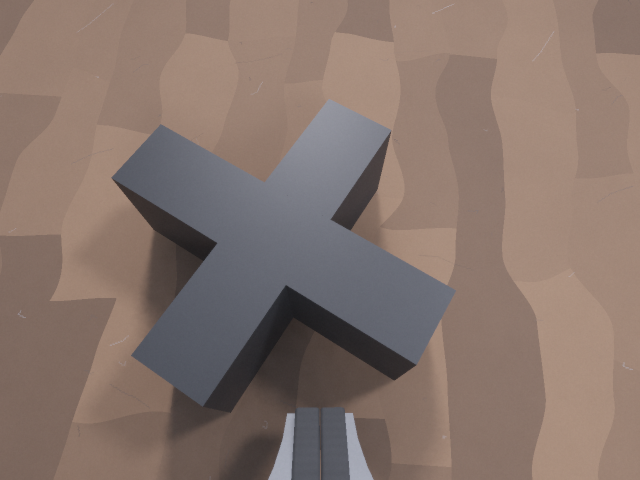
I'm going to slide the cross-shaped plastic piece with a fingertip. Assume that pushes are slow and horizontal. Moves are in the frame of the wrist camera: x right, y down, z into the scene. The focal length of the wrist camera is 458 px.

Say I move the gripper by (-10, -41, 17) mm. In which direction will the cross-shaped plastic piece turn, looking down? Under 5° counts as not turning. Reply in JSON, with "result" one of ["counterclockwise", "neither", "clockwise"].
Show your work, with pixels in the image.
The push goes from (320, 423) to (285, 263).
In the image, it goes mostly up.
The center of mass is at (280, 255).
The push's line passes through the center of mass.
Pushing up, through the center of mass, slides it with almost no turn.
Answer: {"result": "neither"}
